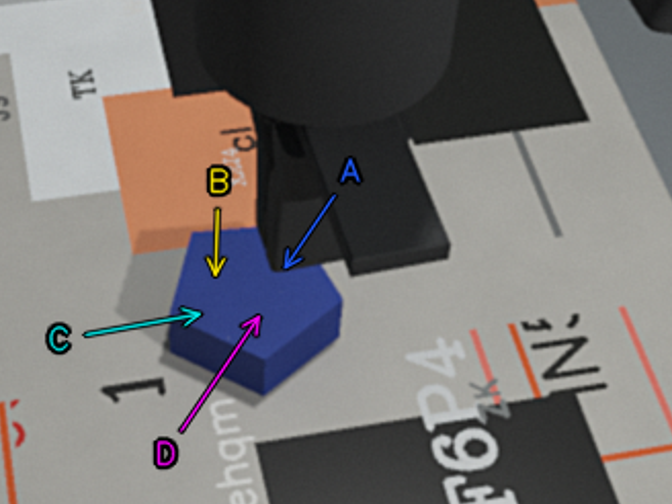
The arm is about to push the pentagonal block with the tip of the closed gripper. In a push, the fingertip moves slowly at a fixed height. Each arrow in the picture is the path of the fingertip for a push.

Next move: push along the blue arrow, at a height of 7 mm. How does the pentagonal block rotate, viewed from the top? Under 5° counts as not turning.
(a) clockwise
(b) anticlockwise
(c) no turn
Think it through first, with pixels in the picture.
The push goes from [334, 195] to [285, 267].
In the picture, it goes mostly down.
The center of mass is at [252, 303]. Projected to the push's height, it's at [251, 311].
The push's line passes through the center of mass.
Pushing down, through the center of mass, slides it with almost no turn.
Answer: c
